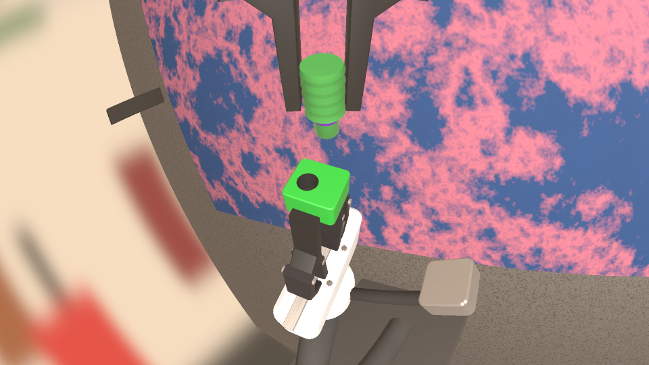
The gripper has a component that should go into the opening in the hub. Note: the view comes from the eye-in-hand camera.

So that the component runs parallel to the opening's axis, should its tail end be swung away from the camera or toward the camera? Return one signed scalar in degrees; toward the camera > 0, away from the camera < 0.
-5
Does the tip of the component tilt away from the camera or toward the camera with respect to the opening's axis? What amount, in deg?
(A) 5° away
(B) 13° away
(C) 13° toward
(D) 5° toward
A
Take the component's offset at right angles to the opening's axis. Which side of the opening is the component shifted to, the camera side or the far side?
The far side, 4.6 mm.
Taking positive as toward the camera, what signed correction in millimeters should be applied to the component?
+4.6 mm
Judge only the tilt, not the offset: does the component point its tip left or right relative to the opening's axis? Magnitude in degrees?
right, 2°
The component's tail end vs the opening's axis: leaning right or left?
left
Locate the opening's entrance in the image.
[307, 181]
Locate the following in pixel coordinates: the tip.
[327, 130]
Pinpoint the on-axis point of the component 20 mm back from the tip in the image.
[324, 96]
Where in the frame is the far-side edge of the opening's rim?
[307, 173]
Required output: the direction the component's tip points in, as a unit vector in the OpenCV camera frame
[0.07, 0.54, 0.84]
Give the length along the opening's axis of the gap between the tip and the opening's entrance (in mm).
30.4 mm
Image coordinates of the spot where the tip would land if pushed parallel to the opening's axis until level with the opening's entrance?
[328, 173]
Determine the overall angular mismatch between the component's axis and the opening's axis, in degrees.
6°
